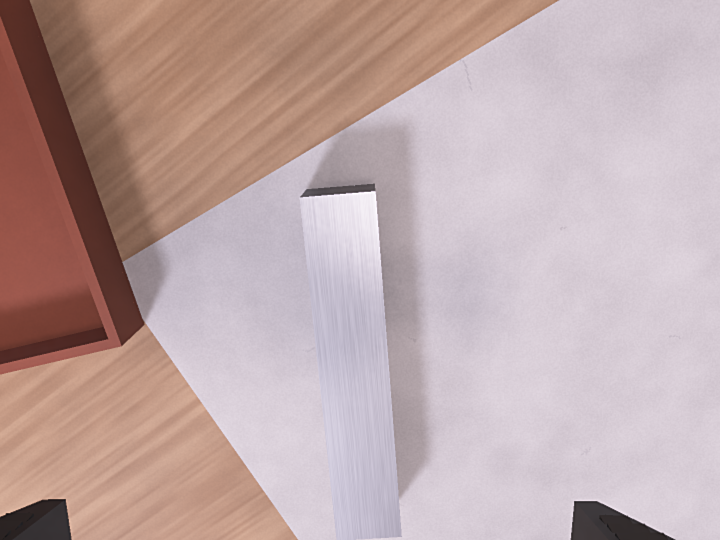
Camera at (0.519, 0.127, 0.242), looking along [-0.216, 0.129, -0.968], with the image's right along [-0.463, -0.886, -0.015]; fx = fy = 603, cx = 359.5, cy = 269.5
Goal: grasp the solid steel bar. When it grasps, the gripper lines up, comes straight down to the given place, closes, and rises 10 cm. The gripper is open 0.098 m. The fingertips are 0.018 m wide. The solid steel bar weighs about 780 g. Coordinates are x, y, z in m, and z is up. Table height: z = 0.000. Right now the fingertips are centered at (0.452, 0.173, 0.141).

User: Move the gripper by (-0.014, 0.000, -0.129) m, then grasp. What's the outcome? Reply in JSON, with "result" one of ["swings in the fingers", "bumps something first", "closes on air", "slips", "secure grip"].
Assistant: {"result": "secure grip"}

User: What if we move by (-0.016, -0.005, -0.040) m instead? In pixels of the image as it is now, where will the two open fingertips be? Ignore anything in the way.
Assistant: (192, 474) and (561, 475)

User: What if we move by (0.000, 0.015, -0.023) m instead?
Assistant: (66, 495) and (479, 496)

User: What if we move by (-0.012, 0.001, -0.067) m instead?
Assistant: (192, 421) and (510, 422)
